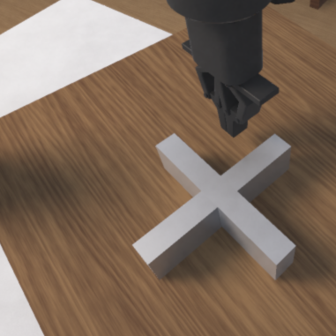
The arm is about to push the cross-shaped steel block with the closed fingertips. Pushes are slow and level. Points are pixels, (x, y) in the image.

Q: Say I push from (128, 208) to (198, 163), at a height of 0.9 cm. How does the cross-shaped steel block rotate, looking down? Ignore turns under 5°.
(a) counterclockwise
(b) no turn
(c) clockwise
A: c
